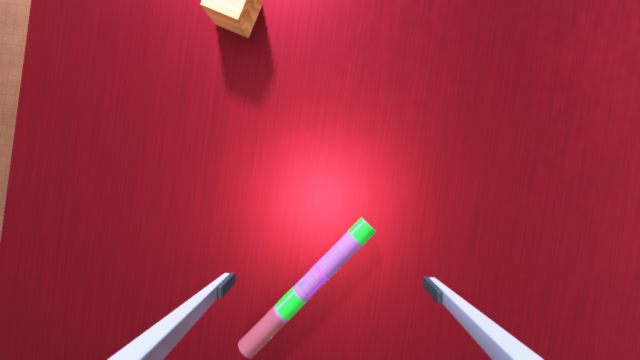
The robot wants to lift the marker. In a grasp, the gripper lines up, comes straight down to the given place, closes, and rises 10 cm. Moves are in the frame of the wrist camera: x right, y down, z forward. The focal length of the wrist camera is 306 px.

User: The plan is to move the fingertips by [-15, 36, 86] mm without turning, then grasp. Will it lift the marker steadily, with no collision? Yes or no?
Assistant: No

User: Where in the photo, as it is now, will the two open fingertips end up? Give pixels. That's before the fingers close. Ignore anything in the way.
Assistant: [246, 289] and [365, 291]
